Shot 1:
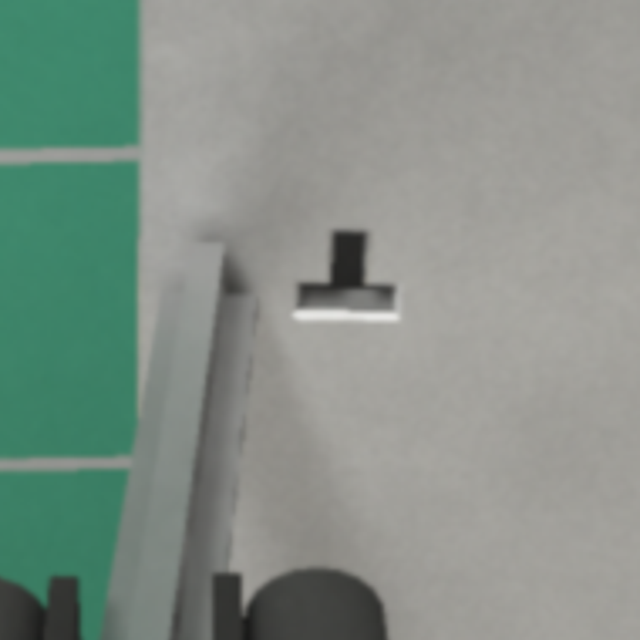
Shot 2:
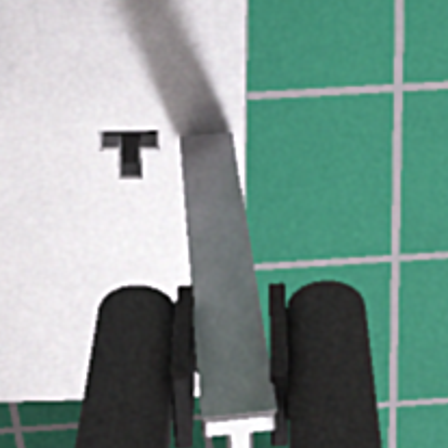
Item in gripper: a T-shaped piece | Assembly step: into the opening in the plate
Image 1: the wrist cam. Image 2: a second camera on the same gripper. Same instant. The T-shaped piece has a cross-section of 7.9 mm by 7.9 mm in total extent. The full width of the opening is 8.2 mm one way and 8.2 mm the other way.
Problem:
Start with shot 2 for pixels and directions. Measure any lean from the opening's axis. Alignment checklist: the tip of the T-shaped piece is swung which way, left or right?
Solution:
left
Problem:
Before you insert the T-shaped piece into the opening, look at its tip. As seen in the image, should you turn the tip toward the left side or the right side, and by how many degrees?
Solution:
The right side, 4 degrees
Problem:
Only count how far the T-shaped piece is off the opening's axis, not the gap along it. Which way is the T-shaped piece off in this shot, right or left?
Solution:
It's off to the right.
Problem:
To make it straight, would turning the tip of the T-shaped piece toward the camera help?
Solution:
Yes
